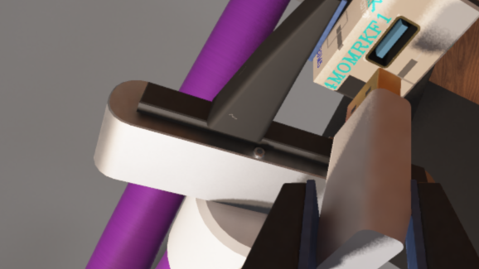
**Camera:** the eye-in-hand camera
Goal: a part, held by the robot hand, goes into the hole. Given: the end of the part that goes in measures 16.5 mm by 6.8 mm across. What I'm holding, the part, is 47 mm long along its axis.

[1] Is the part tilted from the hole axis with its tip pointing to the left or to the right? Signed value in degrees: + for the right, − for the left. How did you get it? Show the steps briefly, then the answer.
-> Tip at [373, 92]
30 mm back along its center line: [364, 185]
If it were straight, that would be at [389, 186]
The difference has a component of 23.6 px to the left
At about 4.78 px/mm, that's 23.6 / 4.78 = 4.9 mm
Its rear end leans asin(4.9 / 30) = 9° that way, so its tip points to the right
=> 9
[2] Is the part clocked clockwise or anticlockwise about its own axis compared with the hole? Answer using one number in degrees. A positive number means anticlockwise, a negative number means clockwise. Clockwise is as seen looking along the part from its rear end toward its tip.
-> 4
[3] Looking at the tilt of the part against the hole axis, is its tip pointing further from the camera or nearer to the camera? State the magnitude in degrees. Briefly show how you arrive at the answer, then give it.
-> Tip at [373, 92]
30 mm back along its center line: [364, 185]
If it were straight, that would be at [389, 186]
The difference has a component of 4.3 px nearer to the camera
At about 2.94 px/mm, that's 4.3 / 2.94 = 1.5 mm
Its rear end leans asin(1.5 / 30) = 3° that way, so its tip points further from the camera
=> 3 degrees further
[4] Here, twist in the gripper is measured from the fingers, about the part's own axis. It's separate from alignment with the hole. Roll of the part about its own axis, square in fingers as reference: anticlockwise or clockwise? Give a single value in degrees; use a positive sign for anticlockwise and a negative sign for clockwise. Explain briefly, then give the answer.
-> Across its tip, its midline runs from [362, 87] to [384, 98]
Square in the fingers, that would run from [360, 92] to [386, 93]
So it's rolled about 30° clockwise
=> -30
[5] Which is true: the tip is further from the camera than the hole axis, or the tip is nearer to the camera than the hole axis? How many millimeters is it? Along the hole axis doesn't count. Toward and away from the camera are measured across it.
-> 2.5 mm nearer
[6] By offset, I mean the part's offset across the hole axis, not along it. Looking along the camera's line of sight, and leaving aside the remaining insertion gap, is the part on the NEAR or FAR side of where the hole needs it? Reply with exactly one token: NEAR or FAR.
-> NEAR
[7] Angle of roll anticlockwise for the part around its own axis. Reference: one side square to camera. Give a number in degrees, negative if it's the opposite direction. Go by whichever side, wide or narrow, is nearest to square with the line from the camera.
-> -27
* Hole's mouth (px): [392, 43]
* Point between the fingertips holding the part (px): [361, 198]
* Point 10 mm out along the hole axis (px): [397, 63]
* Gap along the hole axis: 23.4 mm
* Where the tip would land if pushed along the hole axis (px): [365, 42]
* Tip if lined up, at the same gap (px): [404, 93]
